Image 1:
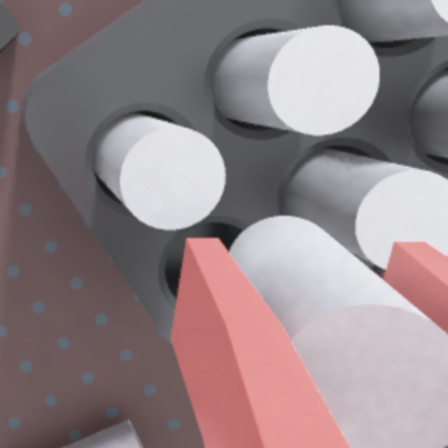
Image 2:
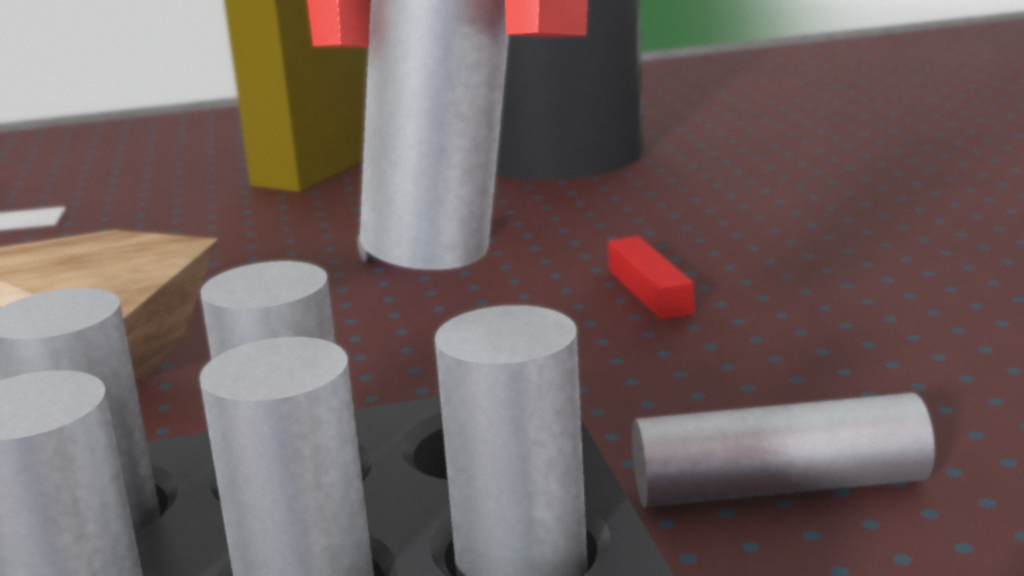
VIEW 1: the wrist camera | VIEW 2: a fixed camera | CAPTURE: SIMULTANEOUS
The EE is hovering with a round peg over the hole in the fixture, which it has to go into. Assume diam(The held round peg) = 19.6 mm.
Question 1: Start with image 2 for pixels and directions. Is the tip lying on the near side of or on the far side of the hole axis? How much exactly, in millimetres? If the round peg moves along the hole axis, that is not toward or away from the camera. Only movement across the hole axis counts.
9 mm to the near side

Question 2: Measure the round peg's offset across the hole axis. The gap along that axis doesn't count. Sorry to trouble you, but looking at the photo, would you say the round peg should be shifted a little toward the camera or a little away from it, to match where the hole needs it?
away

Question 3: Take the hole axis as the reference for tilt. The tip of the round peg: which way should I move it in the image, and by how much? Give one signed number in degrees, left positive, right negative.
-9°

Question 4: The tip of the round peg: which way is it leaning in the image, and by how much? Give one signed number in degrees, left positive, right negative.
9°

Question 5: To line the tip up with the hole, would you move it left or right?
Right

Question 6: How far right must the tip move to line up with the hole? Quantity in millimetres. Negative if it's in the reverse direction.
6

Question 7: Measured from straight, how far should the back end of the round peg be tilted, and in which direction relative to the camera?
6°, away from the camera

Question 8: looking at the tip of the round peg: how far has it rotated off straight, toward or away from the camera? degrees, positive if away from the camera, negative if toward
+6°
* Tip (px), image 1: [282, 268]
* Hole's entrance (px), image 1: [215, 271]
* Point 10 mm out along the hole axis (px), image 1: [227, 281]
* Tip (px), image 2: [424, 240]
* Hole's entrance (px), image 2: [478, 440]
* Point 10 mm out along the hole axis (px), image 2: [474, 388]
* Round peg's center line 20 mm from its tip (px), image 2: [433, 116]
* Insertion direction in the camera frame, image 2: [0.06, 0.92, 0.38]
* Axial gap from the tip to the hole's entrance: 40 mm
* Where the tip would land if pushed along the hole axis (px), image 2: [445, 469]
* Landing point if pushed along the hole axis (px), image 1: [224, 228]
